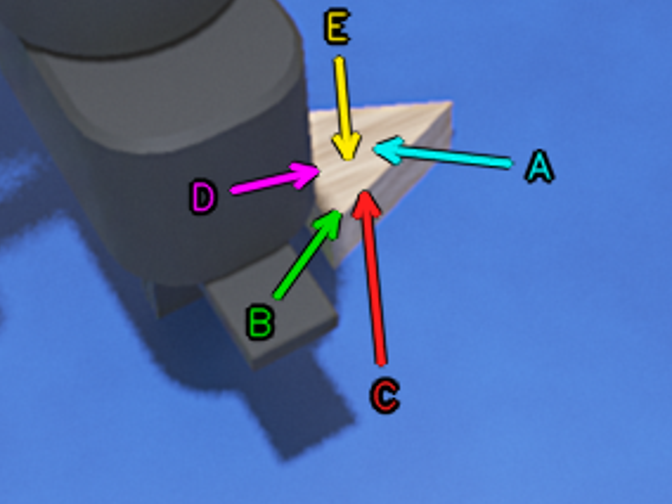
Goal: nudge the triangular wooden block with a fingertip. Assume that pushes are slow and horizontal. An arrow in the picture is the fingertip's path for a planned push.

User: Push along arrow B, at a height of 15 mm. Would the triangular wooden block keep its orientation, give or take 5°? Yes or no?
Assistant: No
